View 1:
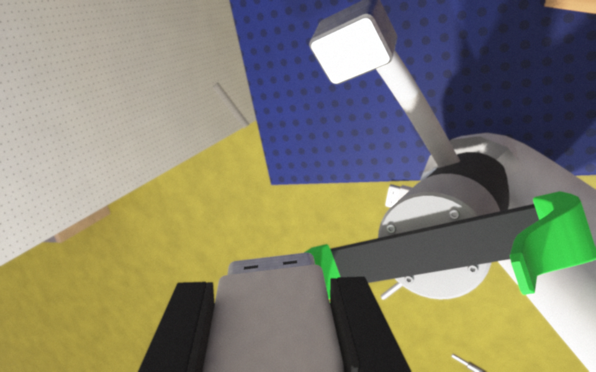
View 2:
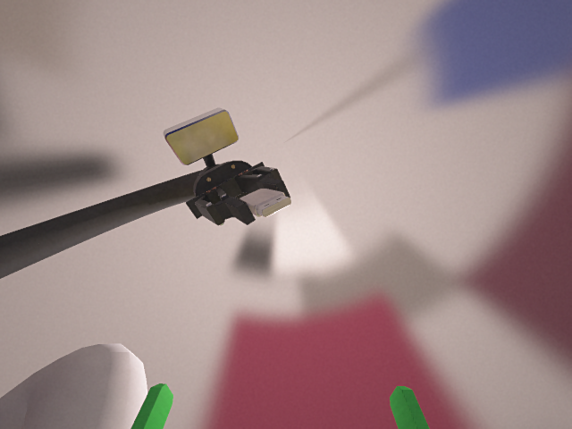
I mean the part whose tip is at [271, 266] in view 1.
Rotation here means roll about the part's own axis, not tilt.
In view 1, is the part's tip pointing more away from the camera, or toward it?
away
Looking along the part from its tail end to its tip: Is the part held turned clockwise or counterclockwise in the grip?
counterclockwise
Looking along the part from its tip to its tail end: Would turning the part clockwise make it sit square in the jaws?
no
